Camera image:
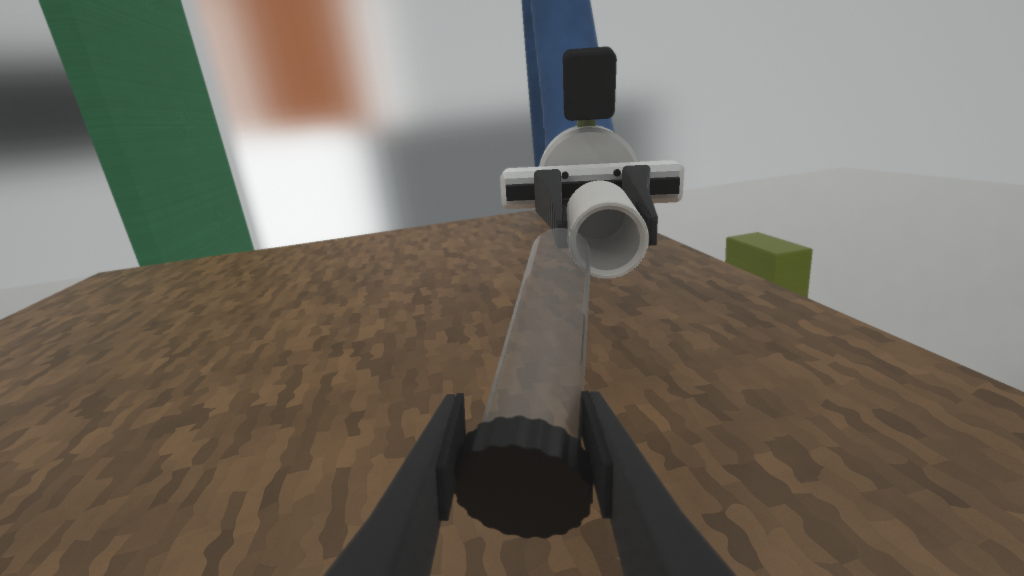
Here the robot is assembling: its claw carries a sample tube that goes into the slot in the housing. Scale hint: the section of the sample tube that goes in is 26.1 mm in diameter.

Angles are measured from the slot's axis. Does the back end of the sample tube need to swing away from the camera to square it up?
No

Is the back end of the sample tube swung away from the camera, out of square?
Yes

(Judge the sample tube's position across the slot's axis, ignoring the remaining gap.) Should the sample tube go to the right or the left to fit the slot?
It should go to the right.

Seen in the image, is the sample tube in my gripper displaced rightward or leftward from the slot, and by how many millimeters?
Leftward, 21.0 mm

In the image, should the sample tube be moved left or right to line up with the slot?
Right

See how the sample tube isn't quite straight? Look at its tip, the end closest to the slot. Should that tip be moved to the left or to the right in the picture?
Left

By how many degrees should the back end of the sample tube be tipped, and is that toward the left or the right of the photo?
6.3°, toward the right.

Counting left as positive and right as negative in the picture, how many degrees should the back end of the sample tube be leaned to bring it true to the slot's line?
-6.3°
